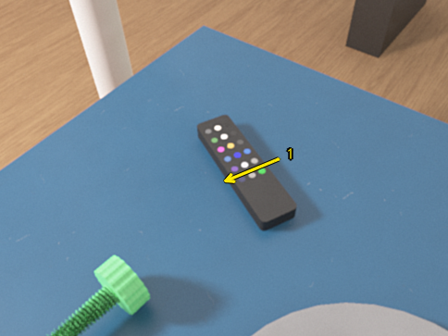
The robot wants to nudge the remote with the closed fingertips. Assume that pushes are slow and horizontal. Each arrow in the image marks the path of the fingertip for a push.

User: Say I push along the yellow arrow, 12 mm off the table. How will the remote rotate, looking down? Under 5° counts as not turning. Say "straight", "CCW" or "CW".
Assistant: CW
